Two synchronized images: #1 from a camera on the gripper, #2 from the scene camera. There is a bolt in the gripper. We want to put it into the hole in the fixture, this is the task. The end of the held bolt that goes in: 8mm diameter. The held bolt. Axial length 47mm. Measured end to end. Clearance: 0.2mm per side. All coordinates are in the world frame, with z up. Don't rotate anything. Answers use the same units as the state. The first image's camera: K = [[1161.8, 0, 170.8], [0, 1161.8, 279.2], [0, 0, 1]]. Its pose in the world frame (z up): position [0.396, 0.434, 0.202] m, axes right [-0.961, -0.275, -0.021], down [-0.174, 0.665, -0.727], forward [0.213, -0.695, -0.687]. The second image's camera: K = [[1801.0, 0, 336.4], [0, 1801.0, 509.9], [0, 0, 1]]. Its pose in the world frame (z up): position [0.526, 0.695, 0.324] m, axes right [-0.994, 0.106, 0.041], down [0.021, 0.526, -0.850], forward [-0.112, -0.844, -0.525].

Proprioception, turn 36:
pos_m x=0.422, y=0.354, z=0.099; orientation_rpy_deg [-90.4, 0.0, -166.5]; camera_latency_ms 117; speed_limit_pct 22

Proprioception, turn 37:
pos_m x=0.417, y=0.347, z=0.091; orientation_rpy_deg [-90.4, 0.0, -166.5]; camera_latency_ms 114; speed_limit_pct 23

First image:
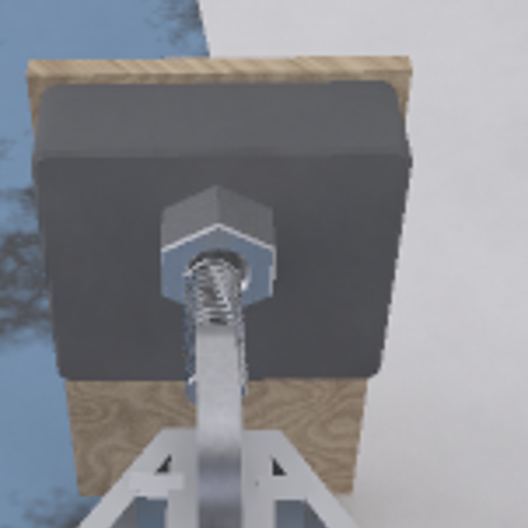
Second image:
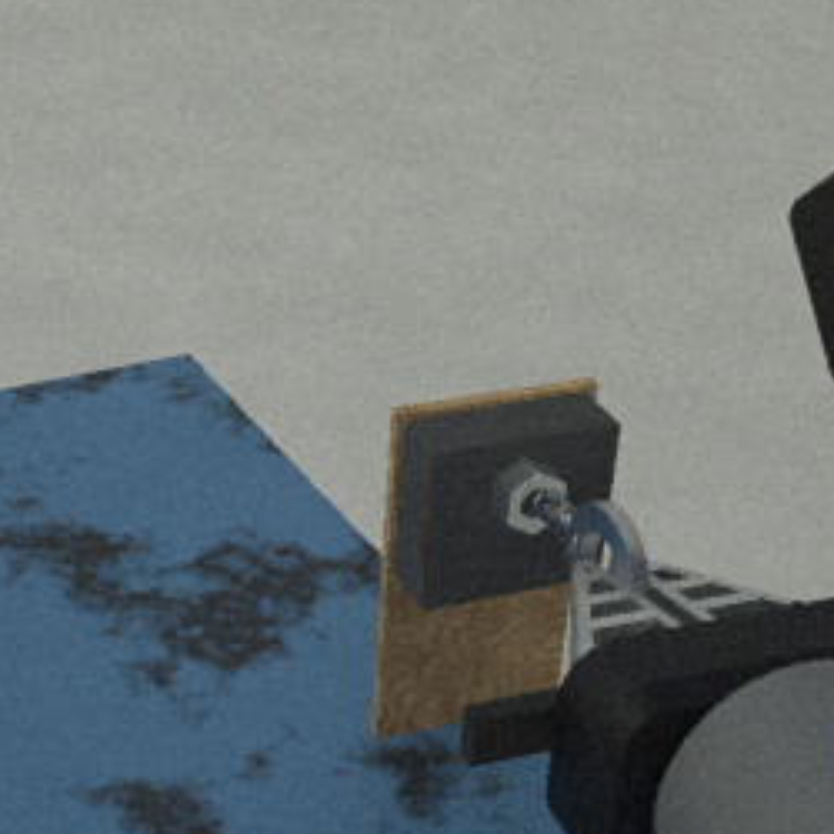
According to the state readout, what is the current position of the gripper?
x=0.417, y=0.347, z=0.091
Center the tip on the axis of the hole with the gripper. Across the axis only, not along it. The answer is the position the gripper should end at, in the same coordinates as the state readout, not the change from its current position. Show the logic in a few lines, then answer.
Now at x=0.417, y=0.347, z=0.091
Move by x=-0.001, y=0.000, z=-0.004
x: 0.417 - 0.001 = 0.416
y: 0.347 + 0.000 = 0.347
z: 0.091 - 0.004 = 0.087
Final answer: x=0.416, y=0.347, z=0.087
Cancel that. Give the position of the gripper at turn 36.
x=0.422, y=0.354, z=0.099
